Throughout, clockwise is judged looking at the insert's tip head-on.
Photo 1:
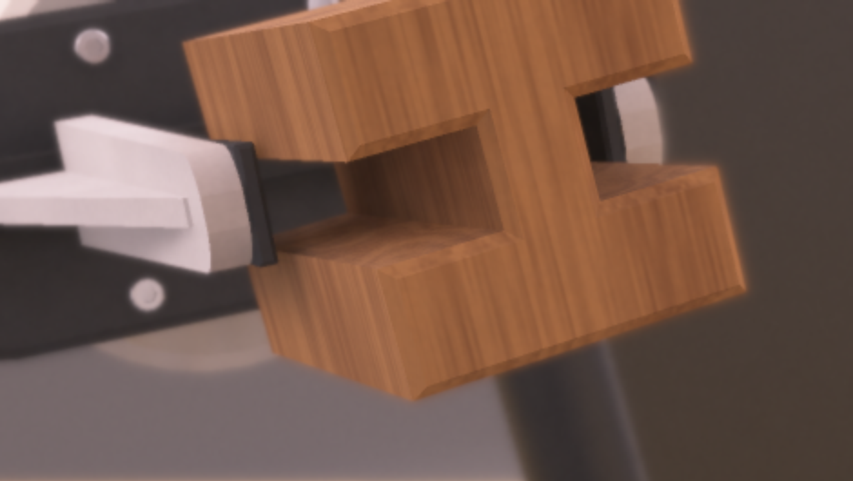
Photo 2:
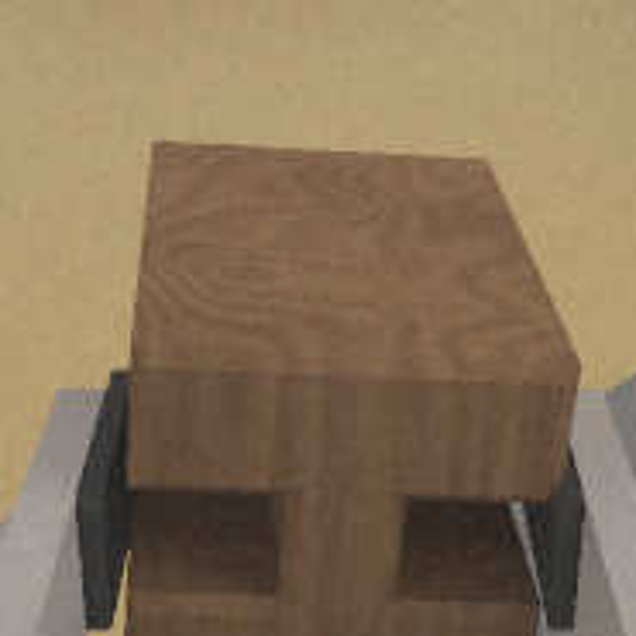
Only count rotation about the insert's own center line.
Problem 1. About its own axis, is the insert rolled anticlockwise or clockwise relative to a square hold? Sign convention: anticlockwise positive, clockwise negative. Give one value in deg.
+4.4
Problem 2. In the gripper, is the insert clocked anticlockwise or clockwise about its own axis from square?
anticlockwise
